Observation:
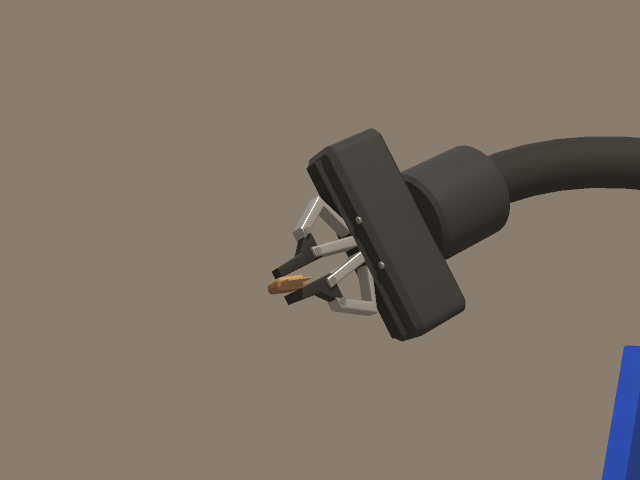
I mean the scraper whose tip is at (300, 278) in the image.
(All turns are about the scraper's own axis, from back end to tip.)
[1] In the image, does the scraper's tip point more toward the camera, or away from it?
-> toward
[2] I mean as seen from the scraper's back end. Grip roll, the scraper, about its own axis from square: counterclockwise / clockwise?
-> counterclockwise
